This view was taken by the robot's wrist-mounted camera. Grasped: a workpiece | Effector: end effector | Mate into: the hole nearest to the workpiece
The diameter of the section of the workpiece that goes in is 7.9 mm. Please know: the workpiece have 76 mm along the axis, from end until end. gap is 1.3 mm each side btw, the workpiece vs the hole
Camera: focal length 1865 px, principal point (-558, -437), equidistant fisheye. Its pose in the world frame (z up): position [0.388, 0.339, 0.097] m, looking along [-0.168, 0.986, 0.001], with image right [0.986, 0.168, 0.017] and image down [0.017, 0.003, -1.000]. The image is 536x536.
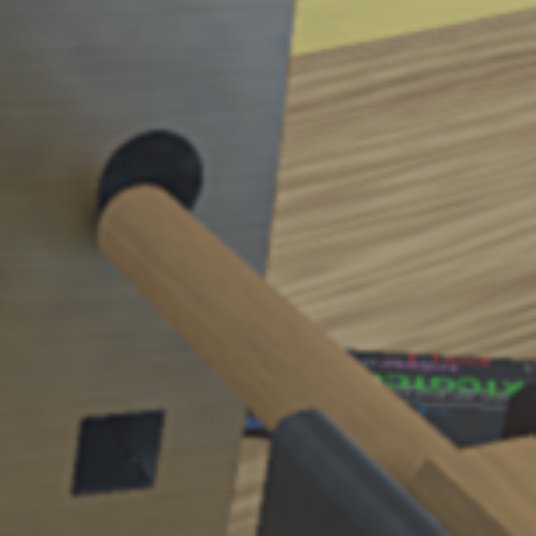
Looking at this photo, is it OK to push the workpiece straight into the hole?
Not yet. Move the workpiece 2 mm right and 3 mm up in the image. Then guide it straight in.
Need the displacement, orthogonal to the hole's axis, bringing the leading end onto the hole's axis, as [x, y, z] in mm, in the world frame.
[1.5, 0.3, 3.4]
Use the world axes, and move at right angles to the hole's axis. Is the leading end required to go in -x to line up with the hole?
No
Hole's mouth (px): (151, 184)
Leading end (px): (138, 227)
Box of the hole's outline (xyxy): [97, 129, 203, 238]
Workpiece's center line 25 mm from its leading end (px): (245, 330)
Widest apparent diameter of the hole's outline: 117 px
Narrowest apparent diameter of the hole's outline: 97 px
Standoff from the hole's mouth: 2 mm
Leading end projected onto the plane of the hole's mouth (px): (132, 221)
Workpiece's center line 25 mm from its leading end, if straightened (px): (247, 331)
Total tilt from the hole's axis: 0°
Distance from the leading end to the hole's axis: 4 mm
